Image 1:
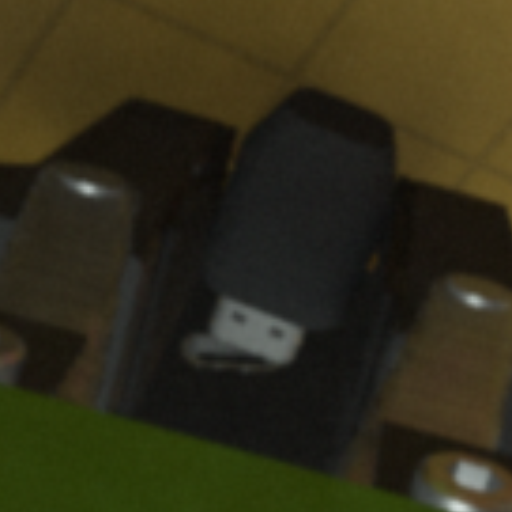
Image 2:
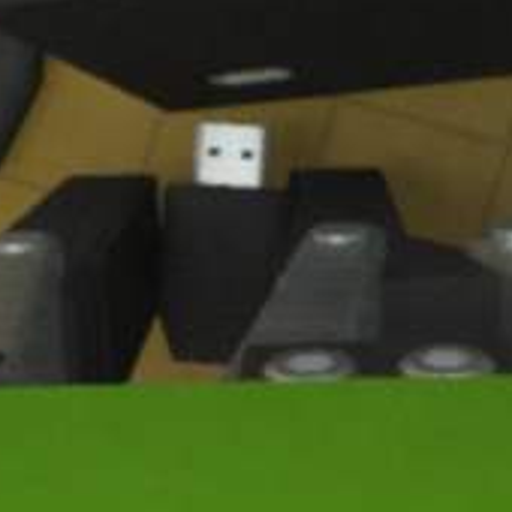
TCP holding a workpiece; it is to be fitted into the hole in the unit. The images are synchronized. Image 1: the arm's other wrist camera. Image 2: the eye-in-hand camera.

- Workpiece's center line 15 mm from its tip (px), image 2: [223, 259]
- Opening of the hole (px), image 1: [233, 351]
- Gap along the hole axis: 6.8 mm
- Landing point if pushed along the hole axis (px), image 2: [232, 66]

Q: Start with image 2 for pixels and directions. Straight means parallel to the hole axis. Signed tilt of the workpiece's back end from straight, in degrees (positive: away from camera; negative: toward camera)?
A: +5°

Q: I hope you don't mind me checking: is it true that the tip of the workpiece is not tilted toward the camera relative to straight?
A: No
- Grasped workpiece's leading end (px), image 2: [233, 125]
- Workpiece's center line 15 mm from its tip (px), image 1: [300, 220]

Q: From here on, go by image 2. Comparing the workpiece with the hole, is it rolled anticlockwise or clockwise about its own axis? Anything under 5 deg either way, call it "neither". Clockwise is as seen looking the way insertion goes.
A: Clockwise
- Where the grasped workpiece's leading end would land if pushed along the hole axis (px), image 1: [237, 393]
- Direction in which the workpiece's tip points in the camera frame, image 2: [0.07, -0.99, 0.08]

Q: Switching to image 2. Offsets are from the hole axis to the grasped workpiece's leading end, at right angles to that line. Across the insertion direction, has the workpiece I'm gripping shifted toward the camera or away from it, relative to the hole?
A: It has shifted toward the camera.

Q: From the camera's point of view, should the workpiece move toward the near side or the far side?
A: Toward the far side.
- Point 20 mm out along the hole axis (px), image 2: [254, 248]

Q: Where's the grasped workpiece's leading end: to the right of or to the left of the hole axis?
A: Left

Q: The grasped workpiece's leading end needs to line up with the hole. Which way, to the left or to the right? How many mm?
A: Right, 2.0 mm
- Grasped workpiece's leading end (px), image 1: [250, 343]
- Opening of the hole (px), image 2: [250, 77]
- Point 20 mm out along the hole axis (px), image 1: [272, 196]
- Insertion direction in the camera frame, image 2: [-0.03, -0.99, 0.16]

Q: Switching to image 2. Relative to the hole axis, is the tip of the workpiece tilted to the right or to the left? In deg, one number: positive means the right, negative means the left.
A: 5

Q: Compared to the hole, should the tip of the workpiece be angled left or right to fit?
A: Left.

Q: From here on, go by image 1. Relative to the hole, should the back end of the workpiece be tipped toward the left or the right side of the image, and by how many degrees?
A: Toward the left side, 6 degrees

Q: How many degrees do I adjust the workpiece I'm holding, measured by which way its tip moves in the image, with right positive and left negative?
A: 6°
